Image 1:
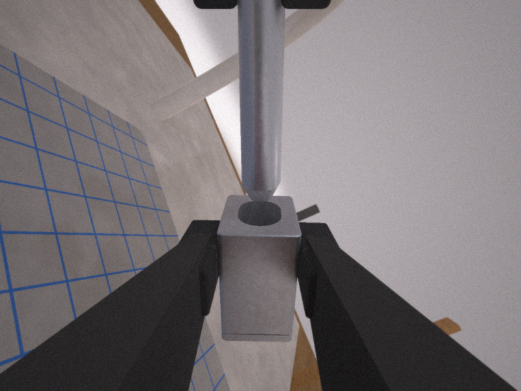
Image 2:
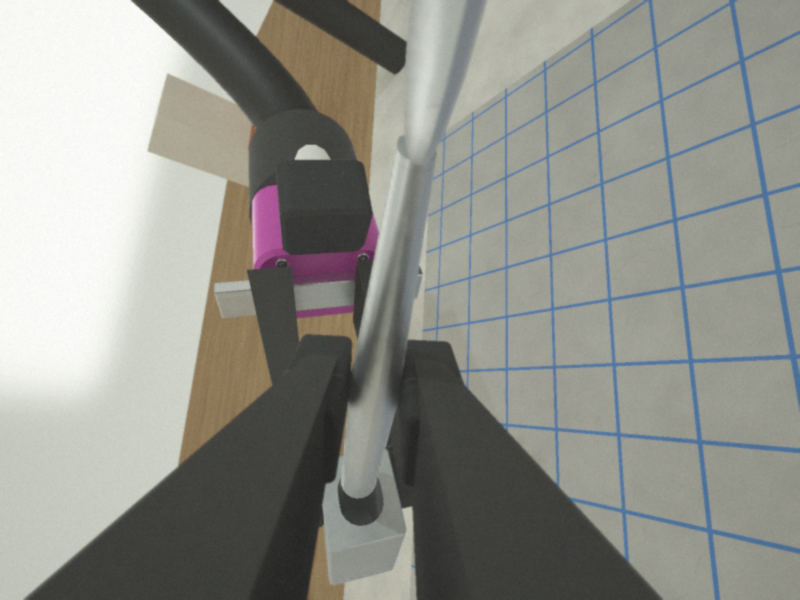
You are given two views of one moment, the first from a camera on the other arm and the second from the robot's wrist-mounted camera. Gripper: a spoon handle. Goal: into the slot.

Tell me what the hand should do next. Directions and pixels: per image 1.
Swing the spoon handle's tail end 3° closer to the camera, pivoting on its leading end. Turn it 14° counterclockwise, as seen from its tail end. Shift the spoon handle 2.7 mm farther from the camera. Then push it straight in.
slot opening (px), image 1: (259, 212)
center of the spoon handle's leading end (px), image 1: (261, 196)
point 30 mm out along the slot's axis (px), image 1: (262, 110)
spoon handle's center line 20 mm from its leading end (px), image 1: (261, 125)
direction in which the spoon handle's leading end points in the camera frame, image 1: [0.00, 0.94, 0.34]
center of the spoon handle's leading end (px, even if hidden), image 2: (358, 477)
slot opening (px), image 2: (360, 495)
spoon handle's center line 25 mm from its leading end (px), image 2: (364, 441)
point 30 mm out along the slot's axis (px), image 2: (365, 449)
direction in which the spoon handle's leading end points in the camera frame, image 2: [-0.14, 0.67, 0.73]
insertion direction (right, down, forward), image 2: [-0.10, 0.71, 0.70]
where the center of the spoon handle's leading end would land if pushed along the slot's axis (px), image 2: (357, 486)
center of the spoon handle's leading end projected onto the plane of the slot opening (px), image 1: (261, 216)
